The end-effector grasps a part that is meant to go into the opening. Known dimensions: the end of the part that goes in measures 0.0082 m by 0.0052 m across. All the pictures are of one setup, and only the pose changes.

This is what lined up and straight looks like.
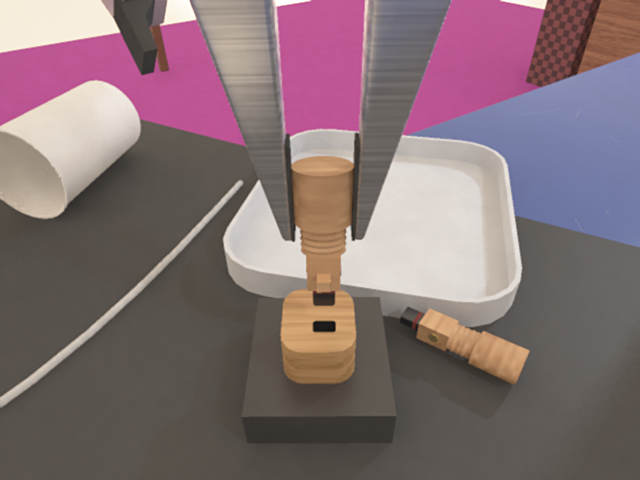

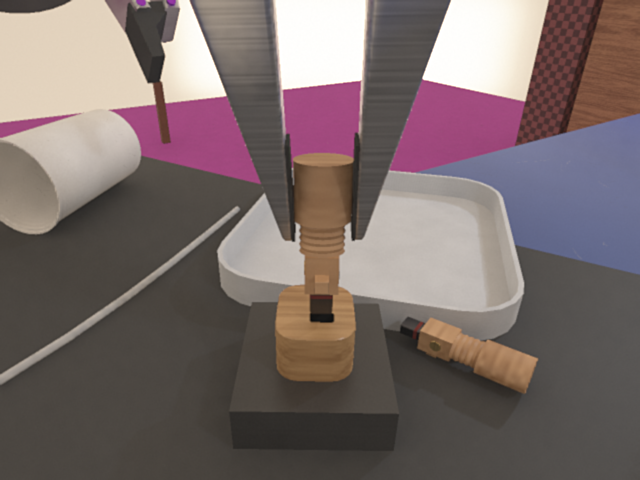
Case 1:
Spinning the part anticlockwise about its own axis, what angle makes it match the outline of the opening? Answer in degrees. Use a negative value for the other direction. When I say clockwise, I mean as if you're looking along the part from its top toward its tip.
0.0
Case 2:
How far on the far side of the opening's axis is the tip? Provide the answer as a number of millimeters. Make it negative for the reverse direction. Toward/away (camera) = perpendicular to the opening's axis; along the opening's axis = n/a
-0.2
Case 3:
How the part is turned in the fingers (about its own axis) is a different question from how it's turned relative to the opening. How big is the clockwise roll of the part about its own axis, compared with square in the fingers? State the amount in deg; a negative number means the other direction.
-0.2
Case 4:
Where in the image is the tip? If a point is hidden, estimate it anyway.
(321, 309)
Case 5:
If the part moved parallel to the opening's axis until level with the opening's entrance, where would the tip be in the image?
(320, 317)
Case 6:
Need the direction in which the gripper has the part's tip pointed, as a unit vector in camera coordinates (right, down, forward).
[-0.01, 0.87, 0.50]

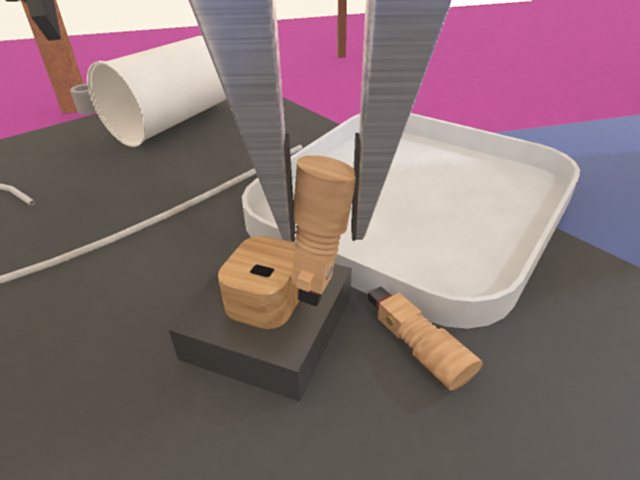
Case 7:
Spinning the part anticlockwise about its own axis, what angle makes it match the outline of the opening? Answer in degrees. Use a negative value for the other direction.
0.5
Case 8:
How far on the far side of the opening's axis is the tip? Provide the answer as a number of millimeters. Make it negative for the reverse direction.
-18.8
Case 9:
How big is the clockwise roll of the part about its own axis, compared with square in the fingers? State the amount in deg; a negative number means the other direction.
22.3
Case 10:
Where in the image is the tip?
(309, 299)
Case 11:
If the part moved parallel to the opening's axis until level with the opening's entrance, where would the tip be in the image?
(309, 300)
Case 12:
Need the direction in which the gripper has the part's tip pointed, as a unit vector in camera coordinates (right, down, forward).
[-0.10, 0.75, 0.65]

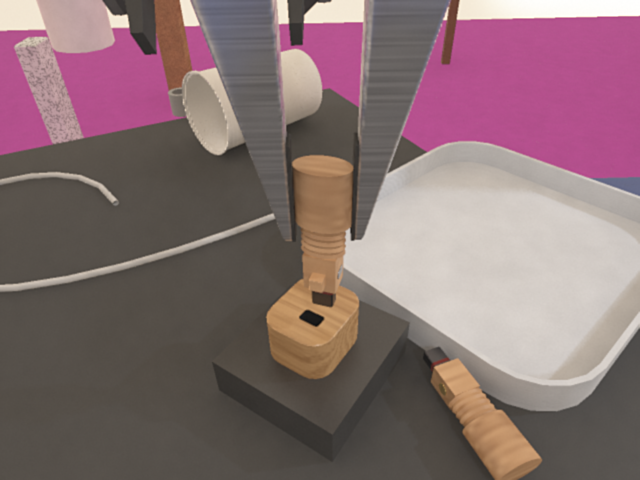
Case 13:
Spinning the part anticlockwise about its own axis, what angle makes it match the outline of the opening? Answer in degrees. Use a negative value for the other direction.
-15.8
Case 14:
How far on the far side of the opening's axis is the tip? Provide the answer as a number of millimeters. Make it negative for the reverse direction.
-0.3
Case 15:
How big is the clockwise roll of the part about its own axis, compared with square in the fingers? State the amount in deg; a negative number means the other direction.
17.8
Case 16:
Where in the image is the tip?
(324, 301)
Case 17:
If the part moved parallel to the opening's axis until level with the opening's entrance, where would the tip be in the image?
(324, 318)
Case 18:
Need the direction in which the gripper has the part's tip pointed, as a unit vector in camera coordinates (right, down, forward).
[0.02, 0.78, 0.63]

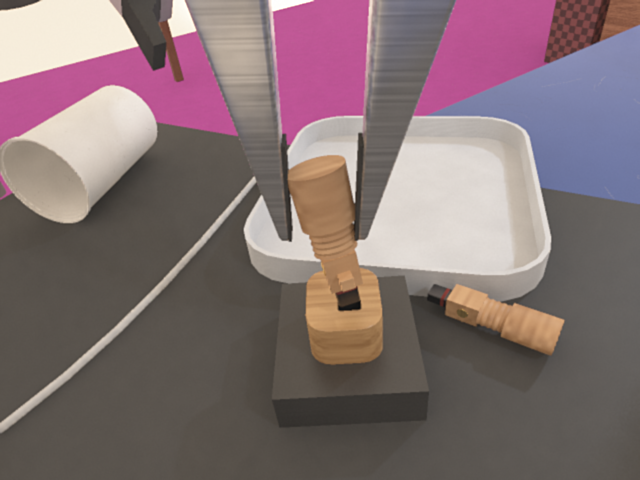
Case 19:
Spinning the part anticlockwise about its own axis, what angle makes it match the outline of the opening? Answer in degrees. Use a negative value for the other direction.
-13.6
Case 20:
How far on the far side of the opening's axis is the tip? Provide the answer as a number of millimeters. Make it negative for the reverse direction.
-3.1
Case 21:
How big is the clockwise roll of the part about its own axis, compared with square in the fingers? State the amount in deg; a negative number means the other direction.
-13.6
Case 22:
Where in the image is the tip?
(348, 299)
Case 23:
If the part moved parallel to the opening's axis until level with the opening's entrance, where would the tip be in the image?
(349, 311)
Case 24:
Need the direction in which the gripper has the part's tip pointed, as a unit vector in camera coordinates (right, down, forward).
[0.22, 0.76, 0.62]

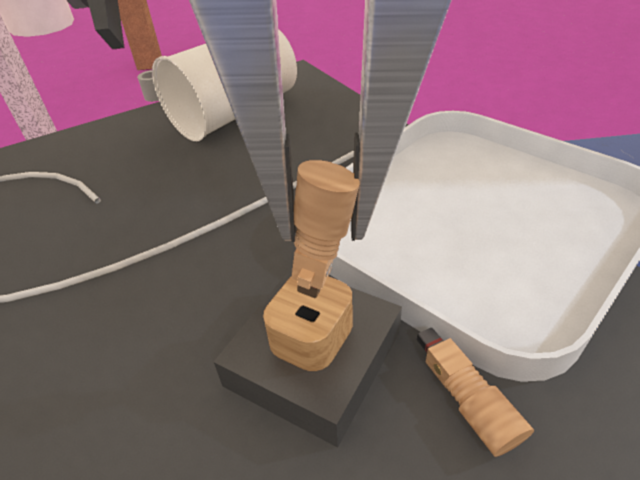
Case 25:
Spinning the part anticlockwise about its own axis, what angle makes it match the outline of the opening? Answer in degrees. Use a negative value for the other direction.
-8.8
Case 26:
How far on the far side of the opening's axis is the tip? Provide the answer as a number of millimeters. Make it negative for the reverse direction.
1.6
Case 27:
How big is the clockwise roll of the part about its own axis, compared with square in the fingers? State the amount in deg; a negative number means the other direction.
21.0
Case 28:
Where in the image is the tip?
(308, 290)
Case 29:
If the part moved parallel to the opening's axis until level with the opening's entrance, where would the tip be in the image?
(310, 310)
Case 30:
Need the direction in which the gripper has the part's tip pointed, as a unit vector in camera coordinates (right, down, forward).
[-0.12, 0.65, 0.75]

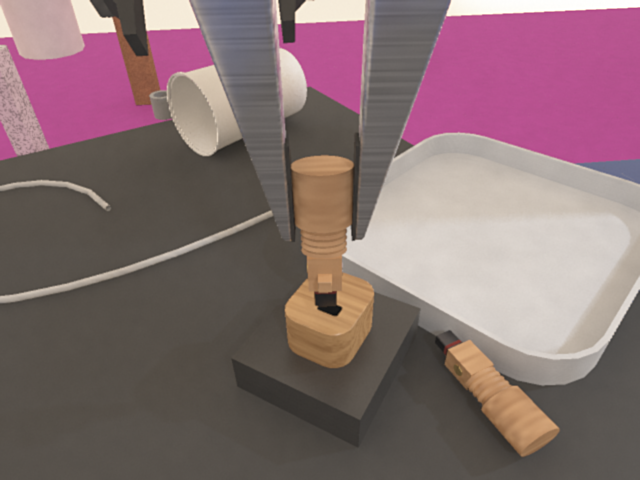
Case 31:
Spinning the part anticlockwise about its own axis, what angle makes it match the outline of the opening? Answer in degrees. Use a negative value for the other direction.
-29.3
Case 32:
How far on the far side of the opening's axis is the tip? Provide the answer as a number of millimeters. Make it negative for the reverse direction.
-5.0
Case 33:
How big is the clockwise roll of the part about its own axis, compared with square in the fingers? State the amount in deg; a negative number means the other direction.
0.0
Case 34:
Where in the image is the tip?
(325, 301)
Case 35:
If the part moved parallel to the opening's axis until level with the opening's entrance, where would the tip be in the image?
(325, 317)
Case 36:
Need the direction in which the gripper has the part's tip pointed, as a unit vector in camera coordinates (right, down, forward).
[0.03, 0.78, 0.63]

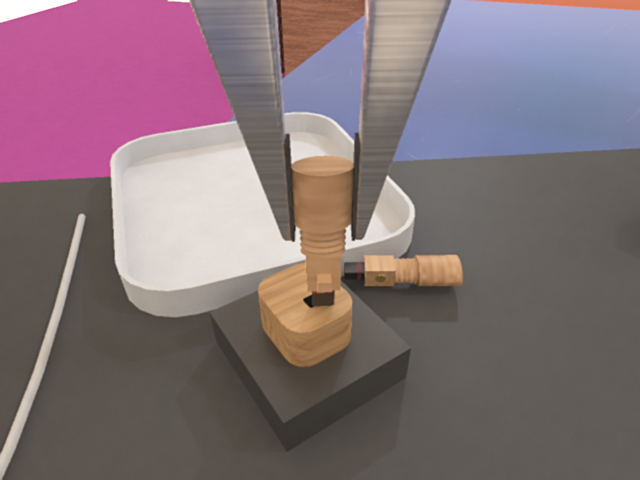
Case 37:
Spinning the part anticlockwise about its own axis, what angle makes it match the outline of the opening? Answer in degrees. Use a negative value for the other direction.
30.8
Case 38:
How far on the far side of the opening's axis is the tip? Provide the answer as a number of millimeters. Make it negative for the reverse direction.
-2.8
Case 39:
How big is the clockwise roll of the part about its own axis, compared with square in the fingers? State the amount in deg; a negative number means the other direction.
-2.9
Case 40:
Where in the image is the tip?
(323, 301)
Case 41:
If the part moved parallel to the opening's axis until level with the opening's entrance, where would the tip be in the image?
(323, 304)
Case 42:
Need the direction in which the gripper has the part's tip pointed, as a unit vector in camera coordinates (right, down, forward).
[0.01, 0.78, 0.63]
